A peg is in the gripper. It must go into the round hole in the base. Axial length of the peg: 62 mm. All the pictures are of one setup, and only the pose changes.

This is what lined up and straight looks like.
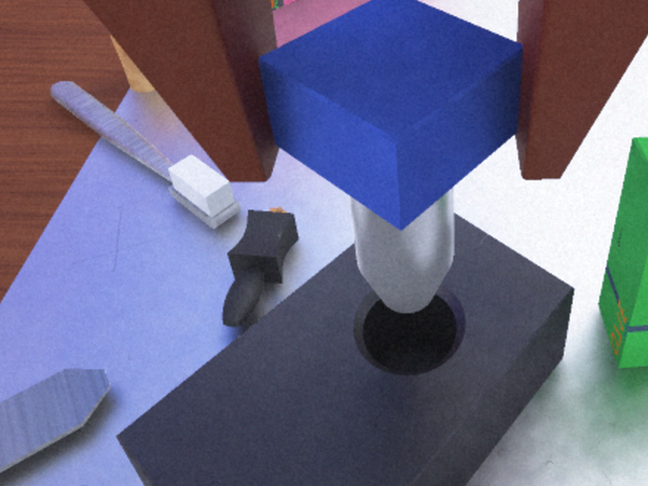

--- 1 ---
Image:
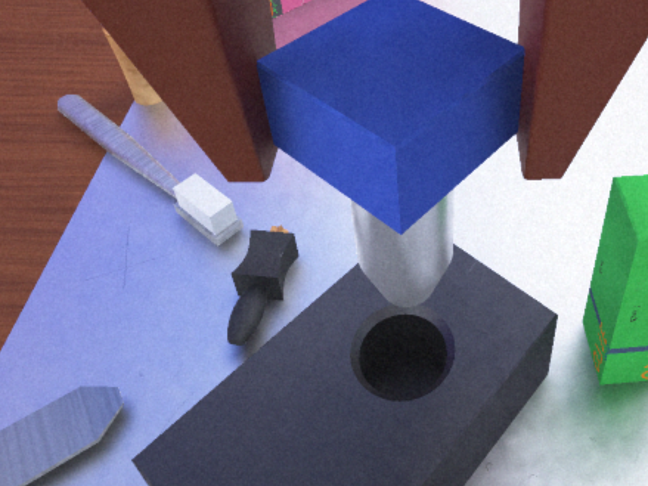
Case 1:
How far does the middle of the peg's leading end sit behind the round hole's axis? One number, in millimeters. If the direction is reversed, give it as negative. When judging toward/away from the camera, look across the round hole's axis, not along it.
0

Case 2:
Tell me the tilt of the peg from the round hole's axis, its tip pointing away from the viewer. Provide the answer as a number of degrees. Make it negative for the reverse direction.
0
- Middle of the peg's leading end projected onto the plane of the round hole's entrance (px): [411, 349]

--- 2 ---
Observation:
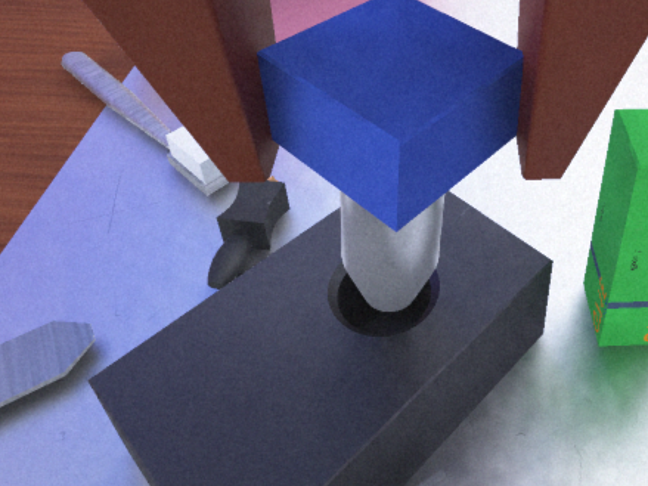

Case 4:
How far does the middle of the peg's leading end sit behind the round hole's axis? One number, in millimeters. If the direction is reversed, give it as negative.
-5

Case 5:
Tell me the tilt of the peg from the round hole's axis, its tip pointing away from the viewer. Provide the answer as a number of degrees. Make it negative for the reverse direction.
1
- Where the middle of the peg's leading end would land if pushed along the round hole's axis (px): [391, 304]

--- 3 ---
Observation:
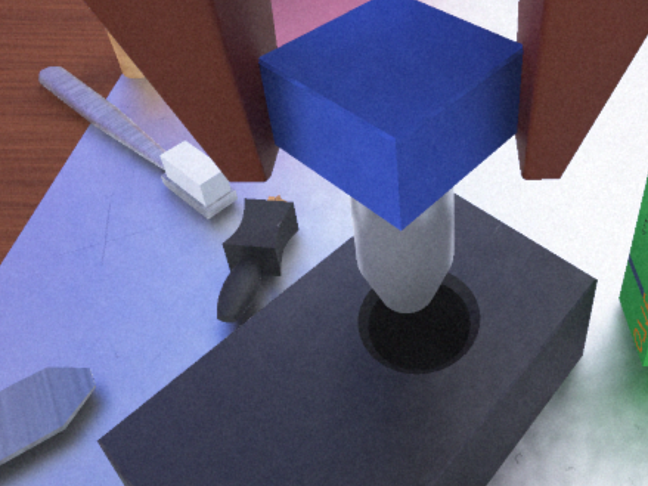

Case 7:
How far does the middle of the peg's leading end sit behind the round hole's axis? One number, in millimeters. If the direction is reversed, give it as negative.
7

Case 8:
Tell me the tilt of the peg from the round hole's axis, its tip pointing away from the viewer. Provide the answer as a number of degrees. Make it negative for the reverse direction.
0
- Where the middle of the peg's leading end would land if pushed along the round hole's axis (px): [407, 290]

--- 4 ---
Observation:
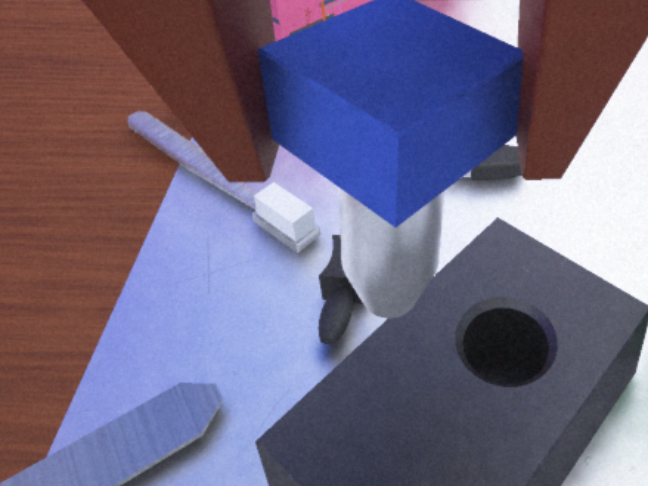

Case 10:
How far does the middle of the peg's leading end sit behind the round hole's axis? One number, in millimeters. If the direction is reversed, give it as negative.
-9

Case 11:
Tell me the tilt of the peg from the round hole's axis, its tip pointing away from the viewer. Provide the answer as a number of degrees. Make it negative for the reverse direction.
0
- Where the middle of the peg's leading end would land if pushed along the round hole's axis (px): [395, 372]

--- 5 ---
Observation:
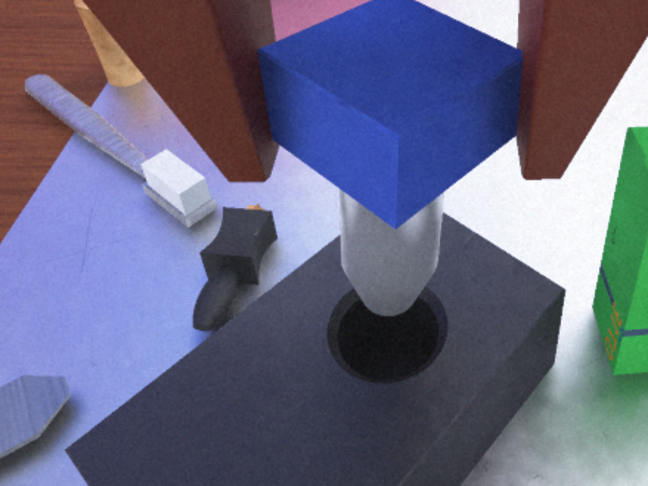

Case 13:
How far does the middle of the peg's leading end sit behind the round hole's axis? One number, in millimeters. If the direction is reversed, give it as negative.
6

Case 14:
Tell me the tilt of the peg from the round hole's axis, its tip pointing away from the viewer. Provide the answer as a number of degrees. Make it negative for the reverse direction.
0
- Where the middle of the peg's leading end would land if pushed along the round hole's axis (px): [389, 302]

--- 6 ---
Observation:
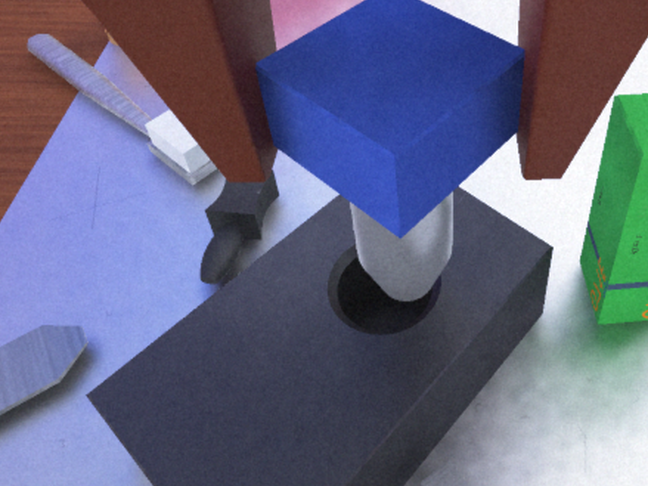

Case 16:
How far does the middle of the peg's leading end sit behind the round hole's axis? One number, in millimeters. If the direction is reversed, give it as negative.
-2

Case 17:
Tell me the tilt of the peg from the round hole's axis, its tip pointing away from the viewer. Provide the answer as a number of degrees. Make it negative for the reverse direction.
0
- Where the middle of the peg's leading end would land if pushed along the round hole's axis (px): [407, 284]

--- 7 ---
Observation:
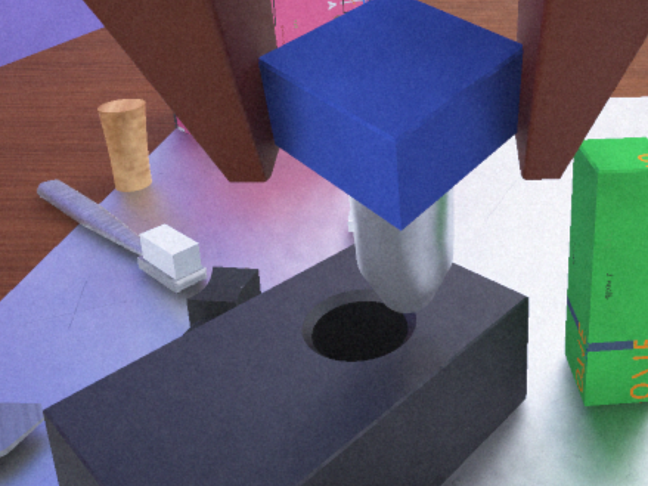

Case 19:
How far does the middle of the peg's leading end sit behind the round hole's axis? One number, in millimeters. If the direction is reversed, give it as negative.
-4

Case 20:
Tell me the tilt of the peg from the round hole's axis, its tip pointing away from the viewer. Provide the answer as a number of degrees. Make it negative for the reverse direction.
19
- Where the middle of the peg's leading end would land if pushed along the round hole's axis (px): [408, 328]
